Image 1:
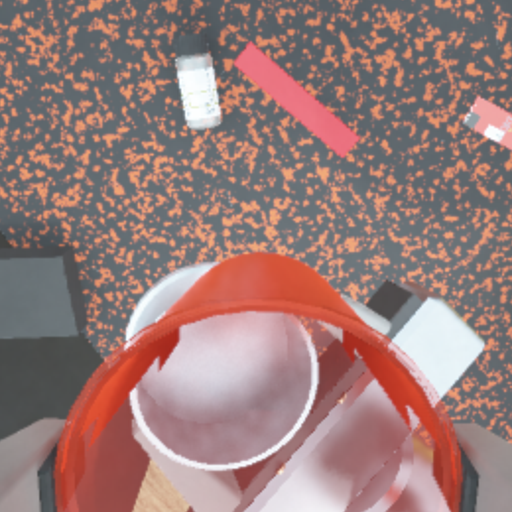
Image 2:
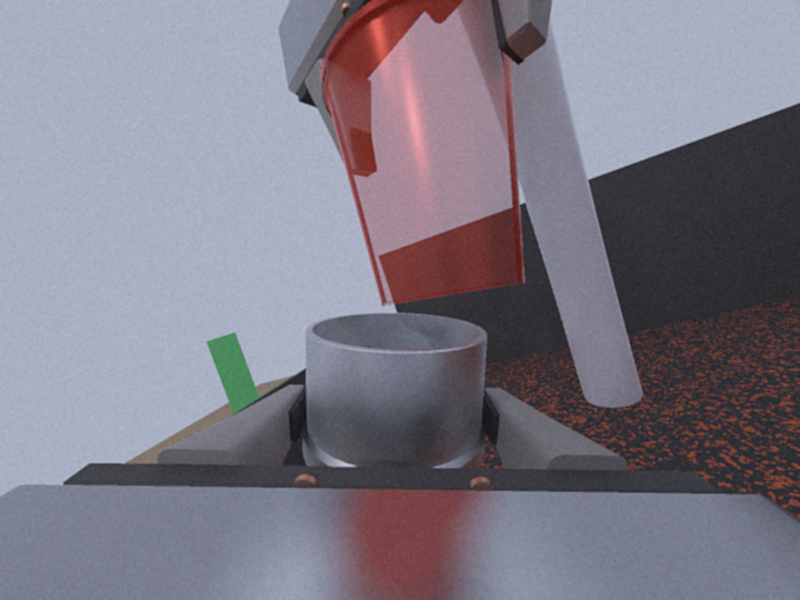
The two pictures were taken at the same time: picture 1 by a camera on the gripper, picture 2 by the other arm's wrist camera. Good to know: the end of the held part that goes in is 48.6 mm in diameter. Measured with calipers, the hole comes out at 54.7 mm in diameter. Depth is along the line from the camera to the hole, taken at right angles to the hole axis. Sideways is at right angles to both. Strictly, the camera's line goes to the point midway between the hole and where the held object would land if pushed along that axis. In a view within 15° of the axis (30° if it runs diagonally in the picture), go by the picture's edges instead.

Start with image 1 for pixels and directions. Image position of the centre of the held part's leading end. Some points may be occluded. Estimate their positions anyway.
[261, 335]

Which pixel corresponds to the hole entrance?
[227, 382]

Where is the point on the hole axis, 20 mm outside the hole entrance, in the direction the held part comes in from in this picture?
[239, 408]

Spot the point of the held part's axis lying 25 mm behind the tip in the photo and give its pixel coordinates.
[261, 369]

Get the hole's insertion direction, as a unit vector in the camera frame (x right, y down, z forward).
[-0.23, -0.17, 0.96]

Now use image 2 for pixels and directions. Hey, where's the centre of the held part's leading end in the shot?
[450, 295]

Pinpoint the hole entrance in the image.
[396, 326]

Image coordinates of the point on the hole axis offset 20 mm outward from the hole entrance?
[397, 266]

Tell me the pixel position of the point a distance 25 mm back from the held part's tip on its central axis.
[438, 224]

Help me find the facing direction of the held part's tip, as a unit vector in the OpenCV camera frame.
[0.16, 0.99, 0.00]

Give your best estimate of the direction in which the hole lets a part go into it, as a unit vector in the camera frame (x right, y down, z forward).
[-0.02, 0.99, 0.13]

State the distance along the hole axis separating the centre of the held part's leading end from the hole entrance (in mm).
10.6

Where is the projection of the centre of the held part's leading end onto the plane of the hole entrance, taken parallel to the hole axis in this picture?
[448, 324]

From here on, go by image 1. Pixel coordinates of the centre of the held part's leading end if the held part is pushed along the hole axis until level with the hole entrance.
[254, 325]

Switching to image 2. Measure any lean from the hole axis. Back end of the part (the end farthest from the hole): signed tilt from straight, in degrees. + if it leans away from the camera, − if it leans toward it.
6°

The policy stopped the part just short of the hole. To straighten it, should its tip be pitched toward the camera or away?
Its tip should be pitched away from the camera.

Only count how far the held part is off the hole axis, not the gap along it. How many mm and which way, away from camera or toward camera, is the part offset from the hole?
7.3 mm away from the camera.

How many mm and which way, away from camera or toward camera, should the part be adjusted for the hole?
7.3 mm toward the camera.

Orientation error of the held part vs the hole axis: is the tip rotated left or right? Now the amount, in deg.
11° right

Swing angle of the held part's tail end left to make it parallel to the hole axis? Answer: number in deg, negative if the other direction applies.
-11

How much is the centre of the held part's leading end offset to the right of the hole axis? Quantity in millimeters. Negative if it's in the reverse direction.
18.0

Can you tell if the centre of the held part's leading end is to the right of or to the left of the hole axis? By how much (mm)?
18.0 mm right
